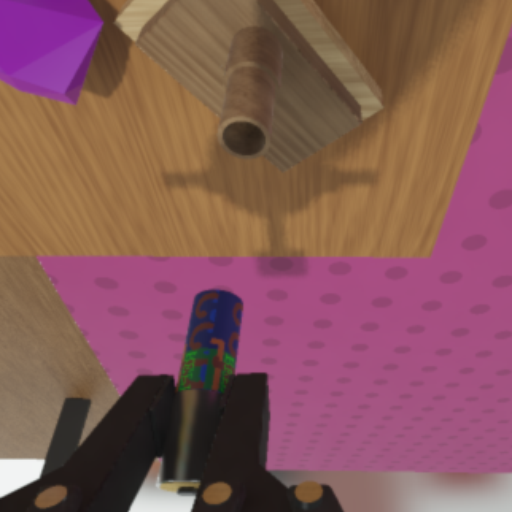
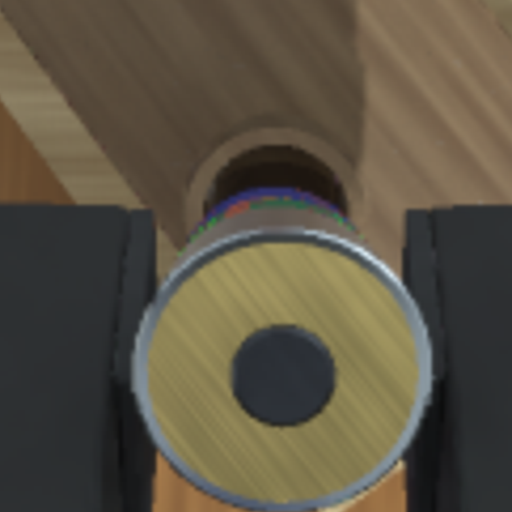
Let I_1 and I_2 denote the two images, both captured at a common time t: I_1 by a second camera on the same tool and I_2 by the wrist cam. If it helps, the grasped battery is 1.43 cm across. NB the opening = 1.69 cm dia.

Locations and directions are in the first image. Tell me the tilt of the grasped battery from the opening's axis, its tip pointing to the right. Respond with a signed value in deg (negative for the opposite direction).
0.7

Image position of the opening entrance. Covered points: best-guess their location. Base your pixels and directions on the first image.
(244, 138)

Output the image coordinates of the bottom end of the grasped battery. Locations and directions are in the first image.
(219, 301)

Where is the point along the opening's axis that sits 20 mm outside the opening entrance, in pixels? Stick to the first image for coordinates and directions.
(239, 173)

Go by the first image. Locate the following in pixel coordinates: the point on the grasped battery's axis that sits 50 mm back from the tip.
(188, 488)

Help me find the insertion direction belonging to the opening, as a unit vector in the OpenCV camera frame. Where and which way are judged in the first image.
[-0.02, -0.81, 0.59]

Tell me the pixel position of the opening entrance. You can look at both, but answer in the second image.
(276, 216)

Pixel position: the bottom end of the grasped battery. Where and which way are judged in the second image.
(275, 281)

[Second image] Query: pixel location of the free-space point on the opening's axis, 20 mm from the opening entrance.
(275, 225)

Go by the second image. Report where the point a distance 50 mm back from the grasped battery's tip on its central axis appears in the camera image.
(282, 373)

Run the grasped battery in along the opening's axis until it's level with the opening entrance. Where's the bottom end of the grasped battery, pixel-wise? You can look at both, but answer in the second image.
(276, 228)

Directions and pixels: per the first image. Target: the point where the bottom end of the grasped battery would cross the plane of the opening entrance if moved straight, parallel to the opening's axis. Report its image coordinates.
(243, 135)
